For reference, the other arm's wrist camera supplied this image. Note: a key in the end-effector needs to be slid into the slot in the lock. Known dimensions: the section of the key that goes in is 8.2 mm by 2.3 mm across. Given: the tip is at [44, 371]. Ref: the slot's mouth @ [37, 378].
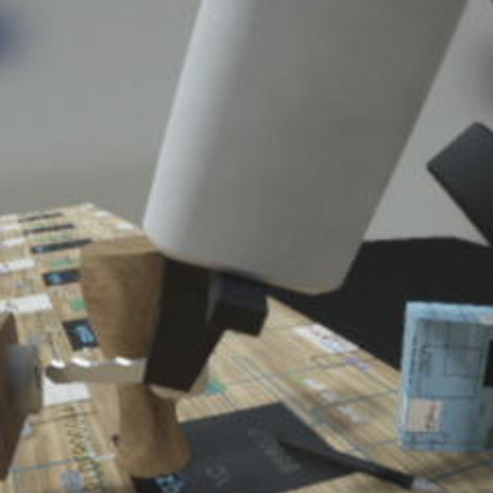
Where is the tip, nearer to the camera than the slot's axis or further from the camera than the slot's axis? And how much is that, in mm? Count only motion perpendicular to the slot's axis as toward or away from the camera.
Hard to tell from this view: probably between 4.0 mm nearer and 11.0 mm further. I'd look again from closer, or from another side.
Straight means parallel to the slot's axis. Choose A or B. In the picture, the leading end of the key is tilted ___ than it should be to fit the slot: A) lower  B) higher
B
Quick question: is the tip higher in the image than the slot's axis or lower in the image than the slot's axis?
higher
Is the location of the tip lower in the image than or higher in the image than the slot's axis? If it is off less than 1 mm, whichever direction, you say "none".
higher
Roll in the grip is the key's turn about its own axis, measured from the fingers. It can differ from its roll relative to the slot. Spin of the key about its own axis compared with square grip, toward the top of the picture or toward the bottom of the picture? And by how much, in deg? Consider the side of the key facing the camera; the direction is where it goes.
Hard to tell from this view: somewhere between 31° up and 7° down. A closer look or another angle would help.
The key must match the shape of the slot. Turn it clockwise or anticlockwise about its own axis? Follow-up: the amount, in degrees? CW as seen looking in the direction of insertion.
Hard to tell from this view: probably between 32° clockwise and 6° anticlockwise. I'd look again from closer, or from another side.
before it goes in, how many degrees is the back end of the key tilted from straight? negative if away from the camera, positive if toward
+8°
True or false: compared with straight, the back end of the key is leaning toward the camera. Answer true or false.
true
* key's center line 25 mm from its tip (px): [121, 369]
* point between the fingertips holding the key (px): [166, 374]
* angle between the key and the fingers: 72°
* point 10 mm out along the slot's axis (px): [67, 376]
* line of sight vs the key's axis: 72°
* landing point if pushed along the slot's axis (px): [36, 372]
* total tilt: 9°
